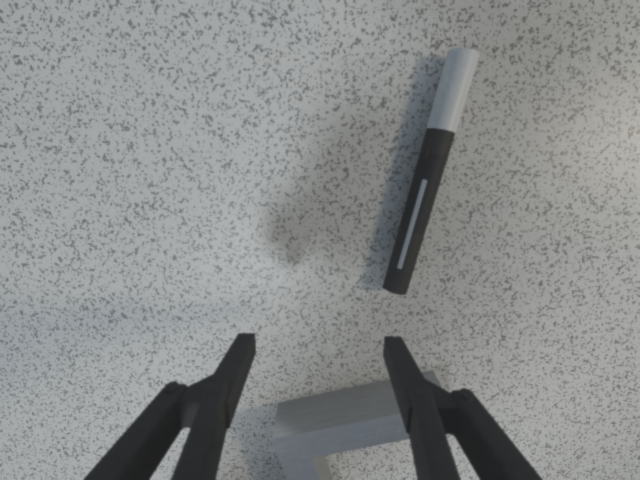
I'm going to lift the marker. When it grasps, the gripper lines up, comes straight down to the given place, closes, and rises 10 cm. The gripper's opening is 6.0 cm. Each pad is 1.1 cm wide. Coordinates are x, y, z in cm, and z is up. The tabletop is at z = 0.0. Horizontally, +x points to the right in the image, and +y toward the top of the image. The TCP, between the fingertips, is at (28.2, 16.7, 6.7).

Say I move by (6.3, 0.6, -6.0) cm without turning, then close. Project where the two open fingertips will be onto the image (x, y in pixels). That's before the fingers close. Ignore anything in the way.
(370, 282) and (462, 284)

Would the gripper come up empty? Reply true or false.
false

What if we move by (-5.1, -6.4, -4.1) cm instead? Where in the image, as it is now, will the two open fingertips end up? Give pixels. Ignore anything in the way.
(197, 391) and (288, 393)

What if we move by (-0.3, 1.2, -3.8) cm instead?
(264, 286) and (367, 288)

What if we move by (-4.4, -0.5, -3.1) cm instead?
(192, 319) and (296, 321)

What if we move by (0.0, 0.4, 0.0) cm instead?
(255, 336) and (383, 339)
